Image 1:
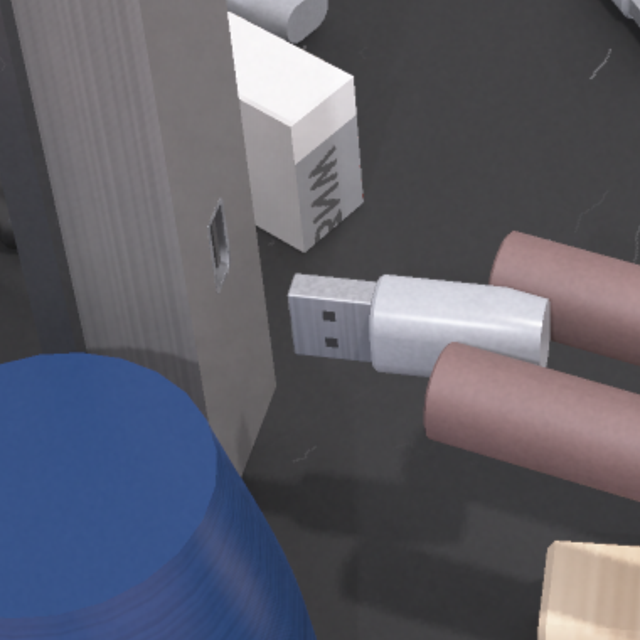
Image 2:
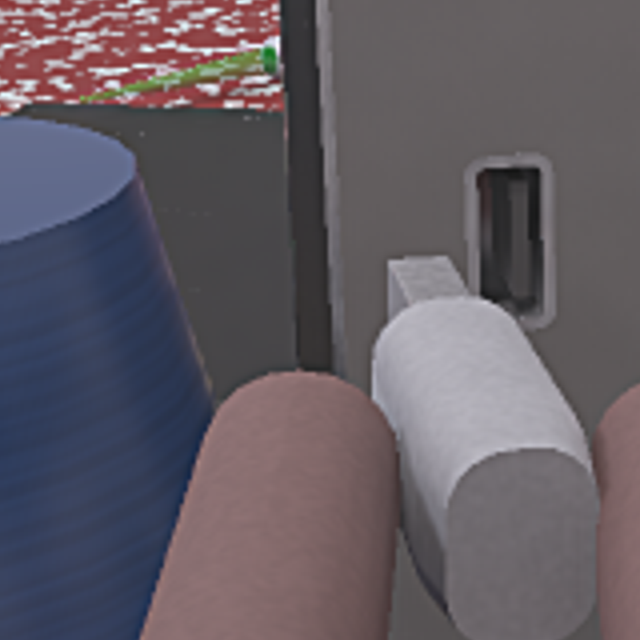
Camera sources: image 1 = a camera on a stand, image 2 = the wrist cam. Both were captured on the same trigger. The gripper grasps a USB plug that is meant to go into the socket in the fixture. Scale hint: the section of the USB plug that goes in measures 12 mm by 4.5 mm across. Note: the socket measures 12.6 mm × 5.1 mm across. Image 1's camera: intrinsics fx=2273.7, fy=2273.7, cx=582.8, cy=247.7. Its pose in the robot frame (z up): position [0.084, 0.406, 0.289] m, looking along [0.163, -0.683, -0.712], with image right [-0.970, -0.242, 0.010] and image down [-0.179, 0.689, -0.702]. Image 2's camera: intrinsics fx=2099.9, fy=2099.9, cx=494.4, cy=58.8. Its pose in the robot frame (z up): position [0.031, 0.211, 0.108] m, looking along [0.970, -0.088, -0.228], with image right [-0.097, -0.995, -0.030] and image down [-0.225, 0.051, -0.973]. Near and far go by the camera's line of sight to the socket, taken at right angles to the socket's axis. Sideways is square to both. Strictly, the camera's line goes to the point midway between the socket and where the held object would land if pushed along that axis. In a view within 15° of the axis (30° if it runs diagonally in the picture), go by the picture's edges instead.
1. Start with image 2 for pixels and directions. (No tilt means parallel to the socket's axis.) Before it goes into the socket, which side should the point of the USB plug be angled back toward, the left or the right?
It should be angled back toward the right.

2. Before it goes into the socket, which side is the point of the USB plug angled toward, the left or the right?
It's angled toward the left.

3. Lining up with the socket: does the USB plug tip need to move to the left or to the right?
right

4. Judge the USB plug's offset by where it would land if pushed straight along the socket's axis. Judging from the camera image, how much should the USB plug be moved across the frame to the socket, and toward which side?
9.1 mm toward the right
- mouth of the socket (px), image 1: [219, 246]
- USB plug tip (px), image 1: [294, 313]
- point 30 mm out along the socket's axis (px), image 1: [422, 276]
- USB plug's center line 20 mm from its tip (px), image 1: [433, 328]
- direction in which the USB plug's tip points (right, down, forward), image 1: [-0.99, -0.10, 0.10]
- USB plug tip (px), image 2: [419, 336]
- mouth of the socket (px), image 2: [510, 243]
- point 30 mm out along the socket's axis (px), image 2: [583, 385]
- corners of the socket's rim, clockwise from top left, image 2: [476, 169], [541, 164], [544, 317], [481, 322]
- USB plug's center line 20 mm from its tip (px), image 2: [470, 442]
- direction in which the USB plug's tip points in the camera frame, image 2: [-0.20, -0.21, 0.96]
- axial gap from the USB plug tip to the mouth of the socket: 13.5 mm
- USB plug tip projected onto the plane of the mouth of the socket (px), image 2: [399, 276]
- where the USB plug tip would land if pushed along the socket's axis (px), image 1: [202, 299]

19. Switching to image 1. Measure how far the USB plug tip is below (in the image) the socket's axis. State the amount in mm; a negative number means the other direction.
7.9
